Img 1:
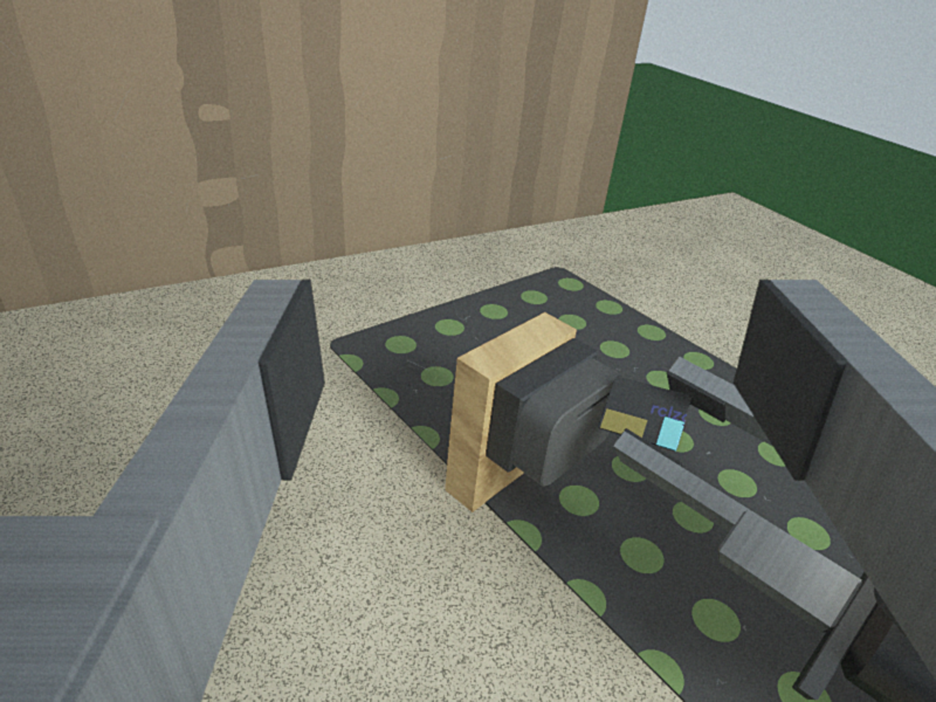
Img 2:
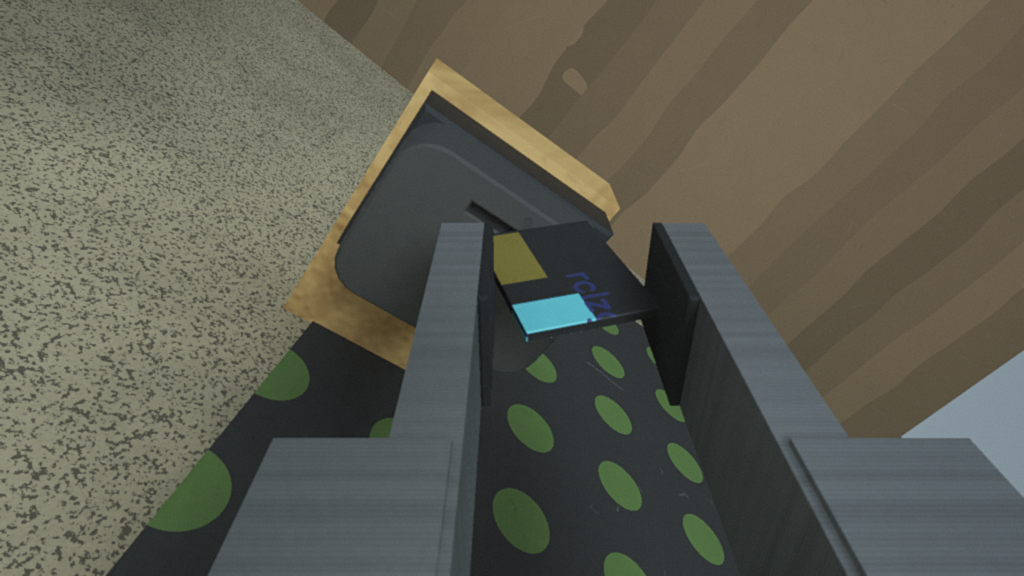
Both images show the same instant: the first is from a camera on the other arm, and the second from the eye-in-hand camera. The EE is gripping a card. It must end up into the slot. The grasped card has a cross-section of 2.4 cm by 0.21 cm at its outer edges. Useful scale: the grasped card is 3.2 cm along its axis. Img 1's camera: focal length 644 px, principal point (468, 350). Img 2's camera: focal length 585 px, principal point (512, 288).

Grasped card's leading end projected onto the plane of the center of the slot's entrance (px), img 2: (531, 222)
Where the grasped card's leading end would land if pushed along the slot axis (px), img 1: (597, 396)
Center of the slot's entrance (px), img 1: (594, 405)
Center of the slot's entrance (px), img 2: (515, 237)
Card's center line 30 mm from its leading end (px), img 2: (591, 317)
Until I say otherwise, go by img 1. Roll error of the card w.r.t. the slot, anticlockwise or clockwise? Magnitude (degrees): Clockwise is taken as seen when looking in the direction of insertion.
Anticlockwise, 35.7°
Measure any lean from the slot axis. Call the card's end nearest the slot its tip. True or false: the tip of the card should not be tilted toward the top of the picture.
False
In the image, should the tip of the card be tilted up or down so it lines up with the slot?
up
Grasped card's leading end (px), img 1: (607, 401)
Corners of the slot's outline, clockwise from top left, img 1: (578, 415), (611, 391), (609, 396), (577, 419)
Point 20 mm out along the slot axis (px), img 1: (634, 429)
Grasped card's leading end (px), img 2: (532, 232)
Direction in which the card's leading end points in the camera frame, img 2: [-0.30, -0.55, 0.78]
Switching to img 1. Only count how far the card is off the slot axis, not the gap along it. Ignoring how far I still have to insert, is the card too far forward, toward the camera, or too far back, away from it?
It's too far forward.
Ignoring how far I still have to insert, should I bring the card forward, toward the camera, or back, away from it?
I should bring it back.
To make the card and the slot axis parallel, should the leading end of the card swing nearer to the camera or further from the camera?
Further
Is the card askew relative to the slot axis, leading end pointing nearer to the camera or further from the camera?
Nearer
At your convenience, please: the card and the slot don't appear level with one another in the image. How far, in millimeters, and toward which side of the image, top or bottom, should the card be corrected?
Toward the bottom, 4 mm
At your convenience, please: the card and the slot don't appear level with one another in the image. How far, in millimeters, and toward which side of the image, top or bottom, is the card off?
Toward the top, 4 mm
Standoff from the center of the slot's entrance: 0.5 cm
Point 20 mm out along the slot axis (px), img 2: (517, 283)
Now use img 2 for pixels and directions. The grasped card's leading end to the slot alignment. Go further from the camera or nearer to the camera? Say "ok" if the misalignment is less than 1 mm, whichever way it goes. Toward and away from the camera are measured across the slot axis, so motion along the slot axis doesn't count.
Further
